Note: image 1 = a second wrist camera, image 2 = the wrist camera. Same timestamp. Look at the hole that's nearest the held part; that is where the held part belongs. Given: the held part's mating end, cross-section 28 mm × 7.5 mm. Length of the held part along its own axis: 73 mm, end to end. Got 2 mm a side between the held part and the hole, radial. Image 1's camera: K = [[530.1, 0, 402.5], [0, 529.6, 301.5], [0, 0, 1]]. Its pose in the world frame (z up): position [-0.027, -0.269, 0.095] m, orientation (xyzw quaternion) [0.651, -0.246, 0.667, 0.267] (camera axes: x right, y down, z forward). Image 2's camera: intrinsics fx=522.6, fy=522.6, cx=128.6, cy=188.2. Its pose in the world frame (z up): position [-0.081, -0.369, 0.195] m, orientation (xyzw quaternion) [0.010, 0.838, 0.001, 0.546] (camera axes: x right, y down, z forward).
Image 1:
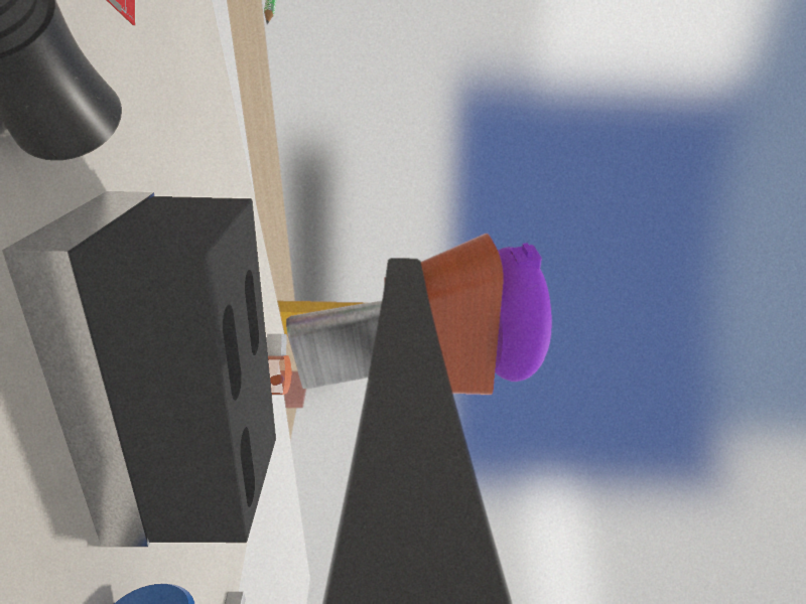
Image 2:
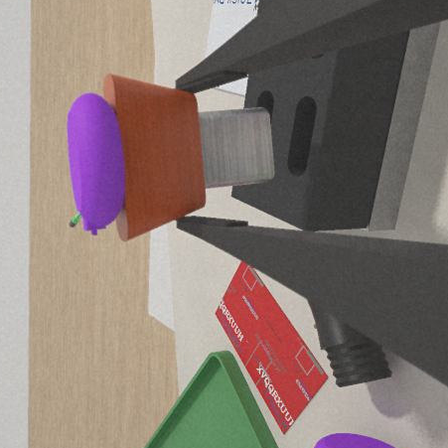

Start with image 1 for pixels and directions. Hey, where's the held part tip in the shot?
[295, 354]

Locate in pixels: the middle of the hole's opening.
[232, 353]

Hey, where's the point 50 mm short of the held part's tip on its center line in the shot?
[461, 325]

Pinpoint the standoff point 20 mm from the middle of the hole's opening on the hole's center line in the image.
[299, 354]

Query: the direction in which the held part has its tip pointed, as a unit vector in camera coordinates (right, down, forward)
[-0.98, 0.17, -0.11]

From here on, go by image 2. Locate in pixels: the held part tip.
[267, 144]

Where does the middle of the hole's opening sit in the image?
[301, 136]

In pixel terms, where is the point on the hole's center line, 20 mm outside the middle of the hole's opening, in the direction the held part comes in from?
[260, 135]

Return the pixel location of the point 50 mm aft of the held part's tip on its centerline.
[138, 156]

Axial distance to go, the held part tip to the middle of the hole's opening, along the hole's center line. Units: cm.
1.95 cm

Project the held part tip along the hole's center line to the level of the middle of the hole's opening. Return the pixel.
[307, 145]

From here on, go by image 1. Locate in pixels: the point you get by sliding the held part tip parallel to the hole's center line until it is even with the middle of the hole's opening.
[227, 353]

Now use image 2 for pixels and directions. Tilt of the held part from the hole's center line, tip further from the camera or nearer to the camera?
nearer

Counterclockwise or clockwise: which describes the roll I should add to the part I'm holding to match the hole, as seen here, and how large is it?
Clockwise, 14°.

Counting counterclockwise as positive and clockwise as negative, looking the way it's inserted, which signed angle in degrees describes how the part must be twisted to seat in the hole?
-14°

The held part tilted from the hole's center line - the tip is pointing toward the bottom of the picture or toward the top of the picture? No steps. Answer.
up

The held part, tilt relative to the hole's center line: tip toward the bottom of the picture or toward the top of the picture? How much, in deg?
up, 6 degrees

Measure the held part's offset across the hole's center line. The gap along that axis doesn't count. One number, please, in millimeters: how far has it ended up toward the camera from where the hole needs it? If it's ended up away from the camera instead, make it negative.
+3.8 mm

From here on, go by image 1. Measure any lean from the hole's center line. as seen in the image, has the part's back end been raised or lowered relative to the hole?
it's been raised.

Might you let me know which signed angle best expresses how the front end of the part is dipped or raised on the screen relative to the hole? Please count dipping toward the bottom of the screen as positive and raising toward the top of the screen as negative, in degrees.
+11°
